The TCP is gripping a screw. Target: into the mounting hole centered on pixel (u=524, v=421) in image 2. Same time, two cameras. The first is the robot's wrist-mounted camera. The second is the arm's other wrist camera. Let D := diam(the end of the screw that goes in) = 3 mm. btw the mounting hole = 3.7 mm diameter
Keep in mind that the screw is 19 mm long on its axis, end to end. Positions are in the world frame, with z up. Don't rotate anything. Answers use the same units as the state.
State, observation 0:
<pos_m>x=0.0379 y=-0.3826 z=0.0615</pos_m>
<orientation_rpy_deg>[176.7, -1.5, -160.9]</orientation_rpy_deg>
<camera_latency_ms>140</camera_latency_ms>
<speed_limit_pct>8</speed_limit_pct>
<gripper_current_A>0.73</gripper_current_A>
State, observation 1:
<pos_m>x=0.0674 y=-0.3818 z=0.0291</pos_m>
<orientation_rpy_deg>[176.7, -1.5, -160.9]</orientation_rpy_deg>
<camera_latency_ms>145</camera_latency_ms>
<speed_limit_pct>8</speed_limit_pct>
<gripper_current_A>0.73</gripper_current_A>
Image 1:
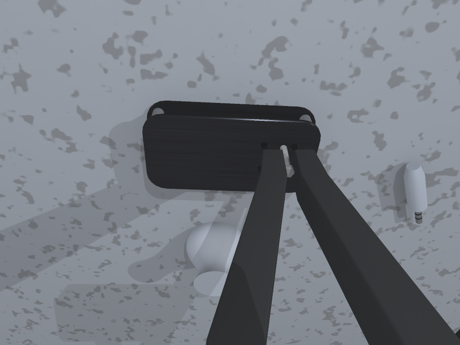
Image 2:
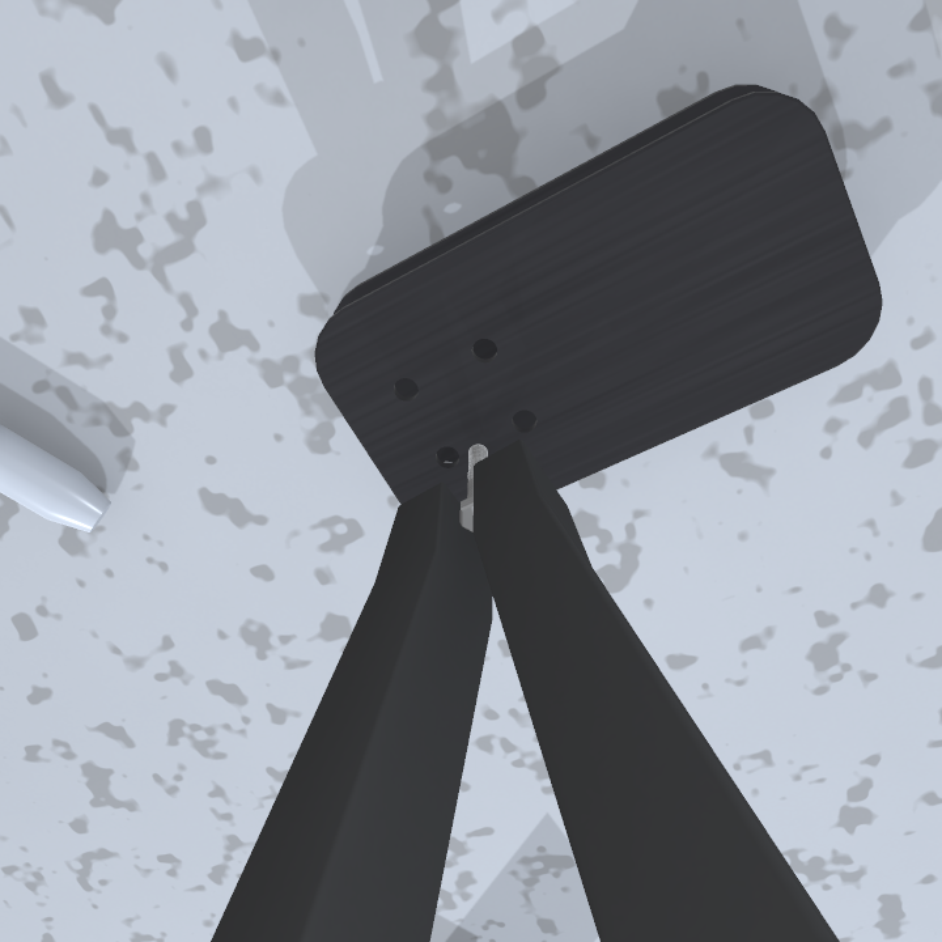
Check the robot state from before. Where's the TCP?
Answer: x=0.0674 y=-0.3818 z=0.0291
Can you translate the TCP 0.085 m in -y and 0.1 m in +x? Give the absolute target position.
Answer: x=0.1674 y=-0.4668 z=0.0291
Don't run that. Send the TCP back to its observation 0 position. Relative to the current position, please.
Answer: x=-0.0295 y=-0.0008 z=0.0324
